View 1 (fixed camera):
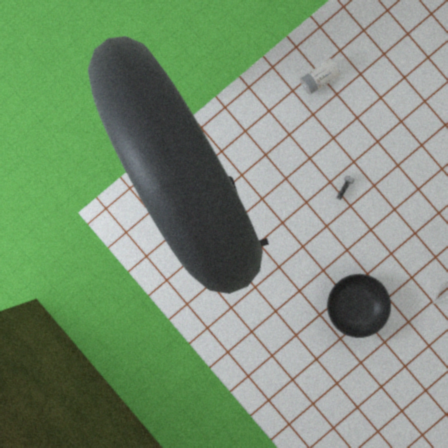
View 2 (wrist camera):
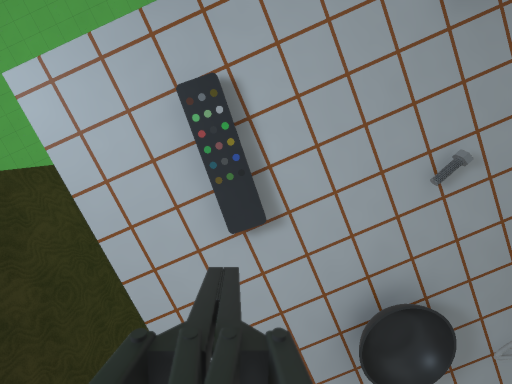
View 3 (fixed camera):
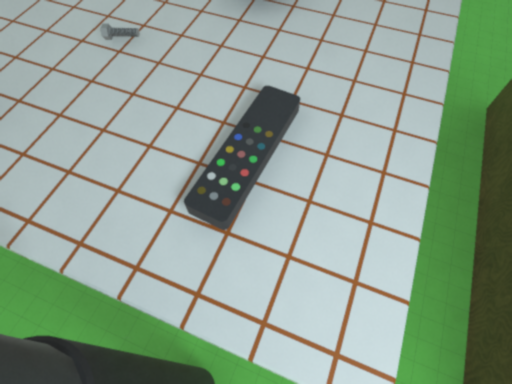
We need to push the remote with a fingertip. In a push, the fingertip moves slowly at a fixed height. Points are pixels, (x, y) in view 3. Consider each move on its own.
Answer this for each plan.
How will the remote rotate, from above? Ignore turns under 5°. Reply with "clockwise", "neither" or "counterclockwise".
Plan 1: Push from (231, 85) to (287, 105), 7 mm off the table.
clockwise
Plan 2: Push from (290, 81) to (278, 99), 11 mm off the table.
neither
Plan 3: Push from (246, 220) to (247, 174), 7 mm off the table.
clockwise
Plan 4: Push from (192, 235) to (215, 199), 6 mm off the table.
neither
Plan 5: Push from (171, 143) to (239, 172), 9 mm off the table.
counterclockwise
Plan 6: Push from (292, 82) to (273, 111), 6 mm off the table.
neither
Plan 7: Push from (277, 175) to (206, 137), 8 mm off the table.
clockwise
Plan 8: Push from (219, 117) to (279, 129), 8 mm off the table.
clockwise
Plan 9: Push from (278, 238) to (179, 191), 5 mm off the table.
clockwise
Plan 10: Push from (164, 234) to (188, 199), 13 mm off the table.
neither
